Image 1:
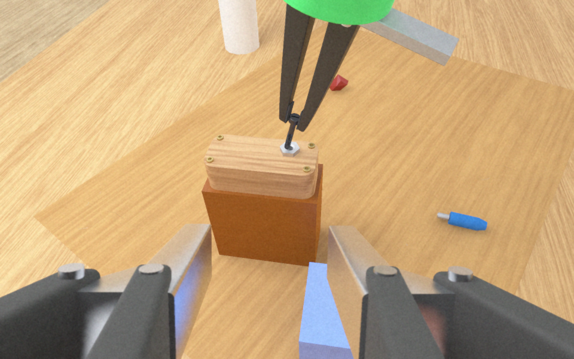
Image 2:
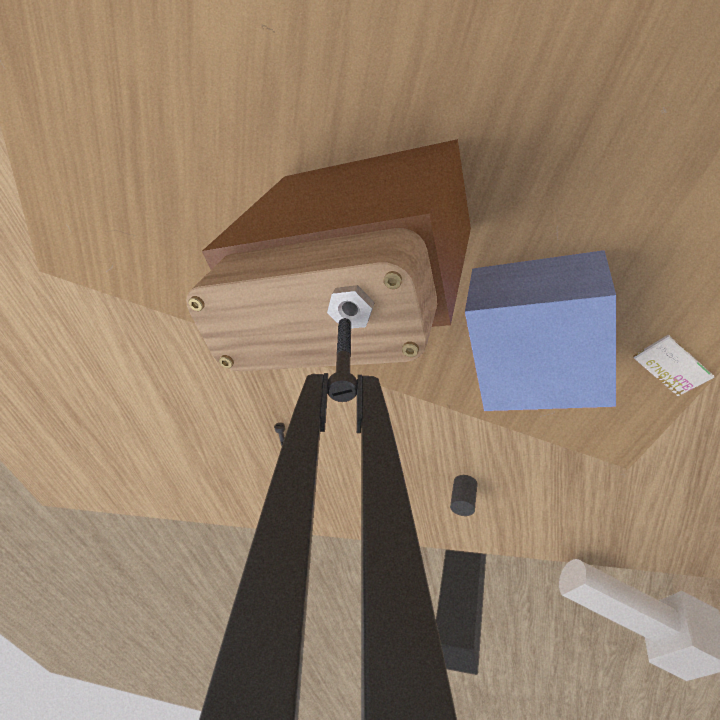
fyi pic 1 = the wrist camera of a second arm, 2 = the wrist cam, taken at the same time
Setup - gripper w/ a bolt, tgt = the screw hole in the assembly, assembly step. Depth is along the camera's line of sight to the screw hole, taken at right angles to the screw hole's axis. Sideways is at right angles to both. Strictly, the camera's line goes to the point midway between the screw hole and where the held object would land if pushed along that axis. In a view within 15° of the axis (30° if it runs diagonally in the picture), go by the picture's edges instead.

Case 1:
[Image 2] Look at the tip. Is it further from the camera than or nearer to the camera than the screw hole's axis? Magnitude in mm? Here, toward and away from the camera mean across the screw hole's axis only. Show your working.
Image 2: tip at (344, 323), screw hole at (349, 310)
Image 1: tip at (286, 147), screw hole at (289, 147)
Let g be the gap along the axis, d the offset away from image 2's camera, and s the offset to the right in image 2
s ≈ 0.5 mm
In image 2 it looks 3.8 mm out along the axis: 0.6 g + 0.8 d = 3.8
In image 1 it looks 0.2 mm out along the axis: 0.76 g - 0.43 d - 0.5 s = 0.2
Solving: g = 2.3 mm, d = 3.0 mm
=> 3.0 mm further
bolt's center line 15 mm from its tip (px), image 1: (291, 132)
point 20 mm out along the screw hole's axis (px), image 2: (328, 350)
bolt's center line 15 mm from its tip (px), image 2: (343, 355)
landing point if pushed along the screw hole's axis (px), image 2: (347, 318)
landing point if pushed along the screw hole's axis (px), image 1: (286, 149)
